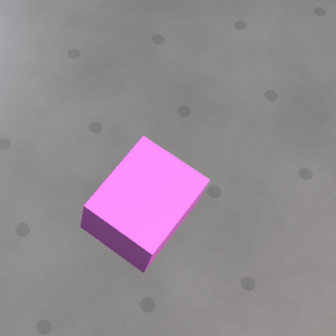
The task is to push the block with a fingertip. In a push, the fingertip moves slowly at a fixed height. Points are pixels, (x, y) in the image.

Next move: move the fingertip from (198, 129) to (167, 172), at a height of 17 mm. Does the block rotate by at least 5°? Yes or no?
No
